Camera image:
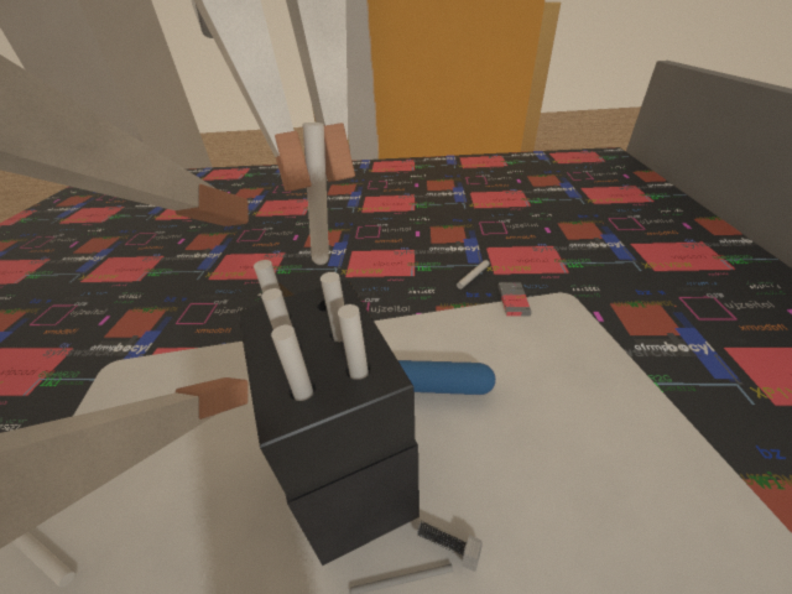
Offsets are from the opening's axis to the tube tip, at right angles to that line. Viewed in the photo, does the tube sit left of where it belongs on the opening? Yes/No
No
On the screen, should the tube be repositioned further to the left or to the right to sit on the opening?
It should be repositioned further to the left.
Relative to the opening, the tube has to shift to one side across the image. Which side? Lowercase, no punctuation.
left
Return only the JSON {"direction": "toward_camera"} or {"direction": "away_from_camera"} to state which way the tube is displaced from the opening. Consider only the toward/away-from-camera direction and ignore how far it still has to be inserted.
{"direction": "toward_camera"}
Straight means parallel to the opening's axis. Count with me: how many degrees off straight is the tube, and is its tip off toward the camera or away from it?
3.0 degrees, toward the camera.
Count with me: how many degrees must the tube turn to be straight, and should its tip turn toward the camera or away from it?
3.0 degrees, away from the camera.
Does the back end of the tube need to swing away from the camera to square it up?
No
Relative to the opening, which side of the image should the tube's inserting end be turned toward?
Right
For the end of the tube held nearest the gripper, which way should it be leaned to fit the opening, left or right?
left
